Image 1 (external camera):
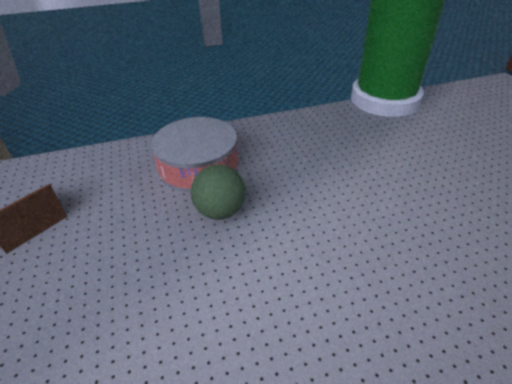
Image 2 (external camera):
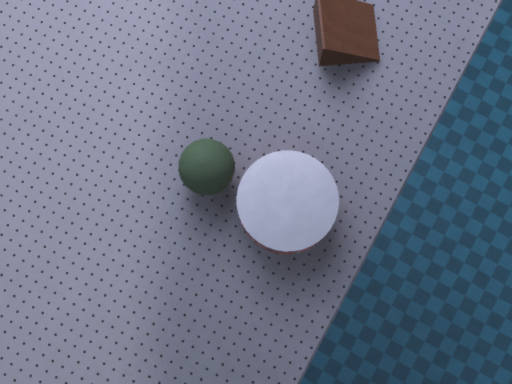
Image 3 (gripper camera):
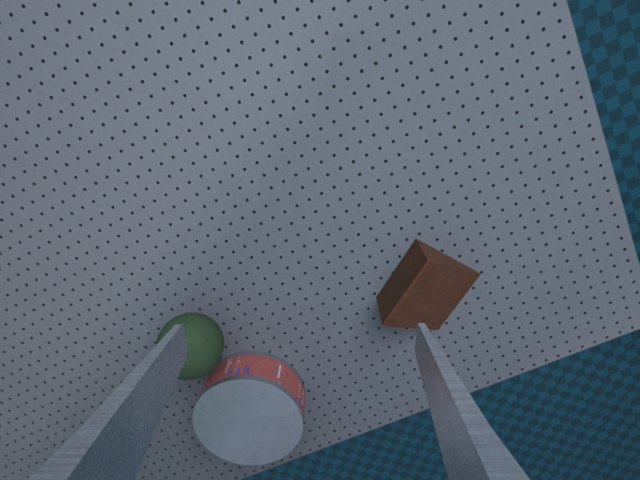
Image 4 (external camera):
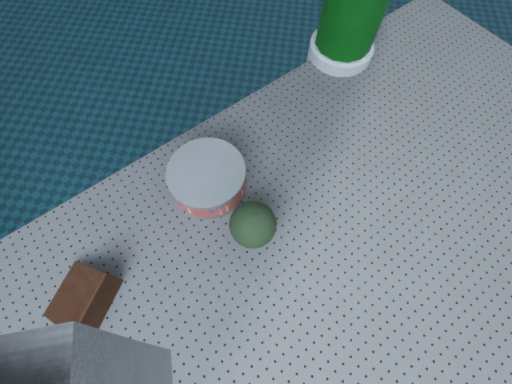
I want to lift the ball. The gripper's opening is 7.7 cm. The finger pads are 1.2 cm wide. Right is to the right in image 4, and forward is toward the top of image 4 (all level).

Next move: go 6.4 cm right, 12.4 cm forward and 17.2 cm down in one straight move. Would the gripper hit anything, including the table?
Yes
